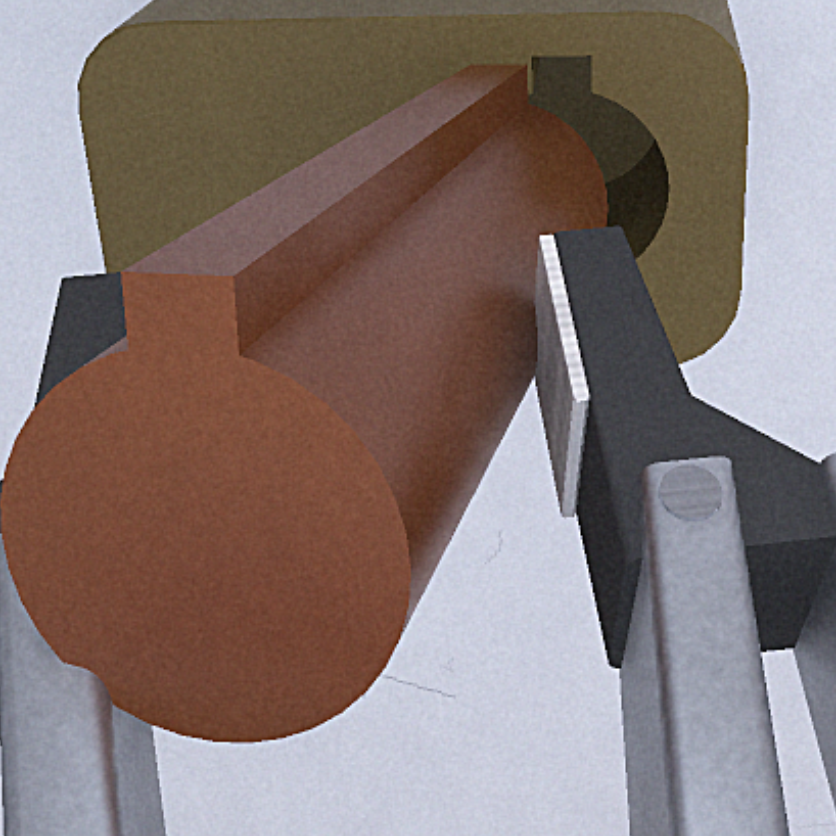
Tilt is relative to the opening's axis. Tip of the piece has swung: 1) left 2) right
2
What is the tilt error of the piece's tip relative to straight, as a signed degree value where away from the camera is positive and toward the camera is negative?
+7°
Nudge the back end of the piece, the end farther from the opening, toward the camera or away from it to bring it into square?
Away from it
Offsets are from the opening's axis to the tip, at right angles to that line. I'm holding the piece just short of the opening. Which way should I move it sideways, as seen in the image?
Right.
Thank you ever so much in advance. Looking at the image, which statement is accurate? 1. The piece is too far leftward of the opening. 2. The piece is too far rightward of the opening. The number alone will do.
1
